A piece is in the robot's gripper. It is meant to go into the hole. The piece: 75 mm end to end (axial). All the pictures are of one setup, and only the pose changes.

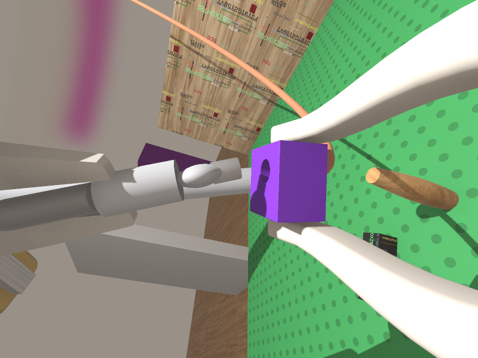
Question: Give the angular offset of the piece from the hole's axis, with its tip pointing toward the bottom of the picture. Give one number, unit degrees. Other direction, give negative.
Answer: -14
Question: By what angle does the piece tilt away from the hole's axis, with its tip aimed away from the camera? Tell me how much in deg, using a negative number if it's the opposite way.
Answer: -9
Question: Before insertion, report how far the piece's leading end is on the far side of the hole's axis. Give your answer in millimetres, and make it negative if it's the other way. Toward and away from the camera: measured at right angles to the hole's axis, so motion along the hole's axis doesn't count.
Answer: 1.2
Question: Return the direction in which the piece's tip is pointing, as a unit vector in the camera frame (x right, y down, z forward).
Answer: [0.97, -0.20, 0.12]
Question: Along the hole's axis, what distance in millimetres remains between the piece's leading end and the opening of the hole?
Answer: 9.6 mm

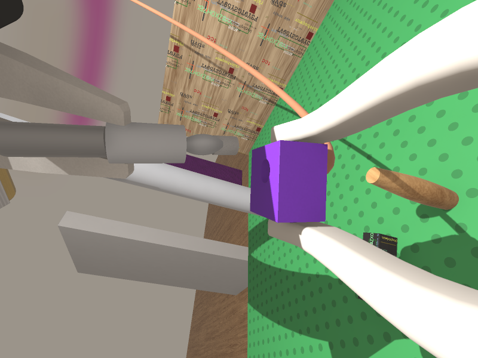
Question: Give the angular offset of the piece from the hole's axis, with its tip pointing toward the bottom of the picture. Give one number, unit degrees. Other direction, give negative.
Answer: -3
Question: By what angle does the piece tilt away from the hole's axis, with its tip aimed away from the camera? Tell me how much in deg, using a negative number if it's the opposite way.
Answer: 6
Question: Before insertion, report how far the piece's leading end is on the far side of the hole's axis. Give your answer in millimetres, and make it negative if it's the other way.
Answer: 16.4
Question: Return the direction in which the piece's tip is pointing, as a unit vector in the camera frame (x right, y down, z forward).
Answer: [0.93, -0.03, 0.37]
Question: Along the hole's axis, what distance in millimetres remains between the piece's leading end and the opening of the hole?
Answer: 7.3 mm

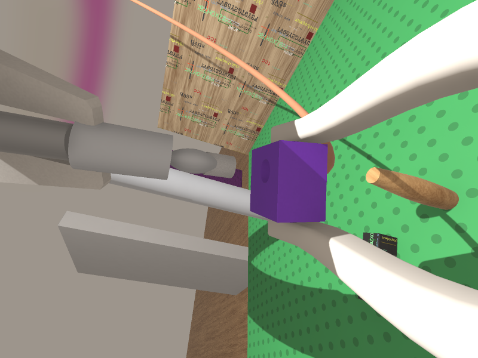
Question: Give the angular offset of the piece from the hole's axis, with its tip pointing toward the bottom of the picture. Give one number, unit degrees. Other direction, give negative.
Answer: 6
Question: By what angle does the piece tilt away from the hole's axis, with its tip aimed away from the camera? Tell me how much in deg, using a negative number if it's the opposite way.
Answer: 4
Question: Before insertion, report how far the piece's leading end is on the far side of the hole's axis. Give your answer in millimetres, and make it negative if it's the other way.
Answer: 1.1
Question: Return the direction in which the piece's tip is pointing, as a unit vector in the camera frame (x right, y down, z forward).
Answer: [0.93, 0.13, 0.34]
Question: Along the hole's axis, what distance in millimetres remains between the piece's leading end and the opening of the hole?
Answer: 12.2 mm

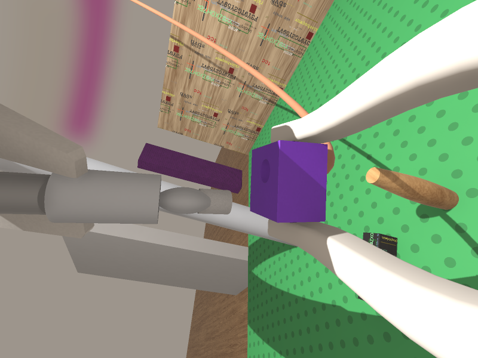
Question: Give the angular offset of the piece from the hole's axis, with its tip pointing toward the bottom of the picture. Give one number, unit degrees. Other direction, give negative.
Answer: 2
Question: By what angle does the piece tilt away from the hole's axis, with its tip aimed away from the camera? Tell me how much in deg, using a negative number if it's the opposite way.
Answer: 1
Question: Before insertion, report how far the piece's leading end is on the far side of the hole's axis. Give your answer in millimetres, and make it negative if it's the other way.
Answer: -5.0
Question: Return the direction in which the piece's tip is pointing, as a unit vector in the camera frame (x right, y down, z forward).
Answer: [0.95, 0.07, 0.30]
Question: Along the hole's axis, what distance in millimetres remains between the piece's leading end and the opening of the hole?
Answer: 14.6 mm

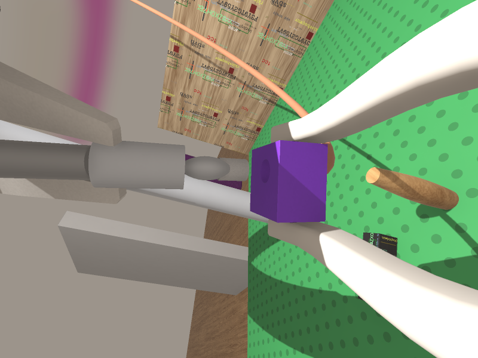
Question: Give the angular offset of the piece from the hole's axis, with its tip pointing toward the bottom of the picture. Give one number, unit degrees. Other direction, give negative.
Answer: 0
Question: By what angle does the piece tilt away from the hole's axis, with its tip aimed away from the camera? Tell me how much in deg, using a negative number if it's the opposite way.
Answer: 0
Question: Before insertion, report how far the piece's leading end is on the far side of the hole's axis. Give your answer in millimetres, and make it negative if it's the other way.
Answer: 0.0
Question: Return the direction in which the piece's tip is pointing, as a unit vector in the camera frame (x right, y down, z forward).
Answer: [0.96, 0.03, 0.28]
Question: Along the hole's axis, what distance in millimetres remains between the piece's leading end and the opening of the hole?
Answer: 7.5 mm

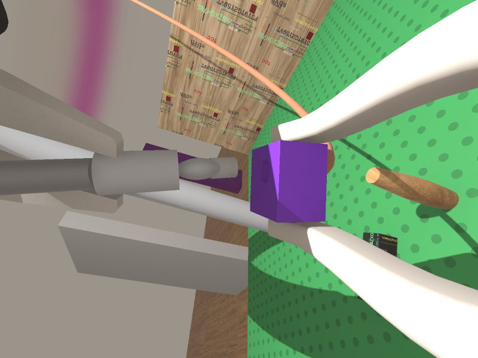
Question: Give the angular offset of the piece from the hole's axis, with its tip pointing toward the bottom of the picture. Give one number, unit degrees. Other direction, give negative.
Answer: -5
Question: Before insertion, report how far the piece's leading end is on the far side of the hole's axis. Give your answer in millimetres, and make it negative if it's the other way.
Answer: 8.1
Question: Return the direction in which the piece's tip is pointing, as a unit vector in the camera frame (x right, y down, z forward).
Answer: [0.96, -0.06, 0.28]
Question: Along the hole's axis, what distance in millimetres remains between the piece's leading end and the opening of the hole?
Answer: 9.2 mm

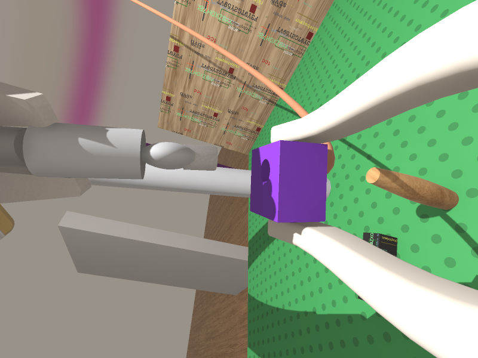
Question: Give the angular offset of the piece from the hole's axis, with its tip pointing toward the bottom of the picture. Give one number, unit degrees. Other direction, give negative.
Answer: 0
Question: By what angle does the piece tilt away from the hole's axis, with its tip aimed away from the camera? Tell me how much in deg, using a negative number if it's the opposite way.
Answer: 0
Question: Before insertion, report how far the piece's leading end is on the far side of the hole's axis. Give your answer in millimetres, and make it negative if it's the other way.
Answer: -5.0
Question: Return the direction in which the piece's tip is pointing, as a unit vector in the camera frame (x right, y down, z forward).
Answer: [0.96, 0.03, 0.28]
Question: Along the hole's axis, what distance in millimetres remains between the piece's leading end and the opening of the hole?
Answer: 19.5 mm

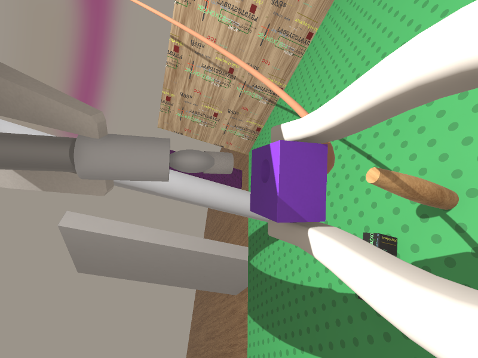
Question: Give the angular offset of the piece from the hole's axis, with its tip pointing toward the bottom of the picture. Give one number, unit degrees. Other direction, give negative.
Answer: 0
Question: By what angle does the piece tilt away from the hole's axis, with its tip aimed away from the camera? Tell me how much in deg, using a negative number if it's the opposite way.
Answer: 0
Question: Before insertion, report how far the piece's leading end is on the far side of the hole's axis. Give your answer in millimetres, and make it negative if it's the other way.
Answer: 3.5
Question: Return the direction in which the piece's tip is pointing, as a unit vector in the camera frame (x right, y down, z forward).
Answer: [0.96, 0.03, 0.28]
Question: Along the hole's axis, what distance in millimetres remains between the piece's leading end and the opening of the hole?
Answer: 12.1 mm
